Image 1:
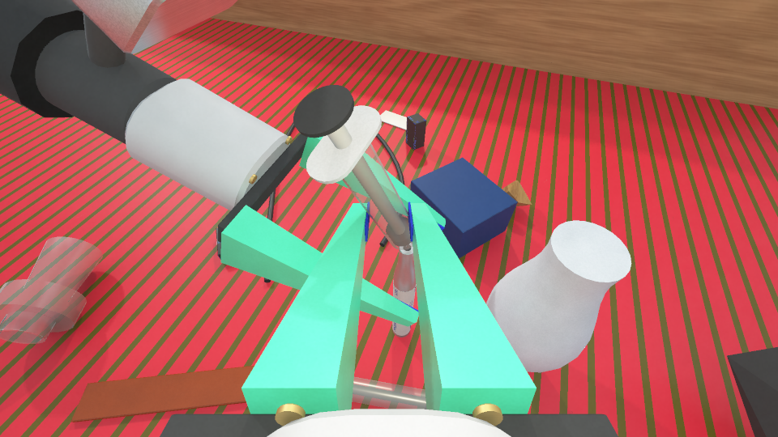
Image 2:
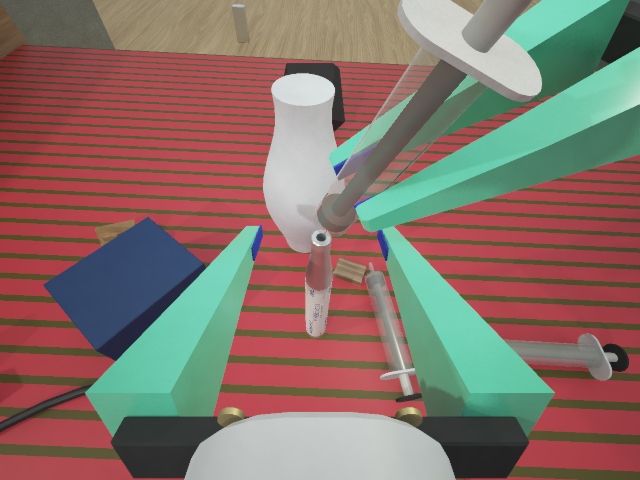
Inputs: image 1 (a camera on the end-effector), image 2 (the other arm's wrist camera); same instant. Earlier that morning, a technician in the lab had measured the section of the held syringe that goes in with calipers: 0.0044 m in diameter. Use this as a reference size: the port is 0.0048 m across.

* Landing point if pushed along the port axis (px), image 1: [409, 248]

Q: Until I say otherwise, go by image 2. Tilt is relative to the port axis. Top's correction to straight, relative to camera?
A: 12° away from the camera.

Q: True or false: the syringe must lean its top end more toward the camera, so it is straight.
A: False
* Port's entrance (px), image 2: [321, 237]
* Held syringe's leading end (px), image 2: [321, 231]
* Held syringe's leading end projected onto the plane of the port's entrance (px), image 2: [321, 235]
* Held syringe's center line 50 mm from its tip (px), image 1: [381, 201]
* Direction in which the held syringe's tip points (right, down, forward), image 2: [-0.32, 0.37, 0.87]
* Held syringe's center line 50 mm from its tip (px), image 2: [374, 165]
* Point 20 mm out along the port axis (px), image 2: [323, 207]

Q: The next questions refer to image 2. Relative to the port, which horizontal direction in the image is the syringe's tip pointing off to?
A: Left

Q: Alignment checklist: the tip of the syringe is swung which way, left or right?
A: left
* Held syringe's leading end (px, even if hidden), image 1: [409, 244]
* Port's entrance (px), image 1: [407, 247]
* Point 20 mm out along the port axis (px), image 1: [408, 225]
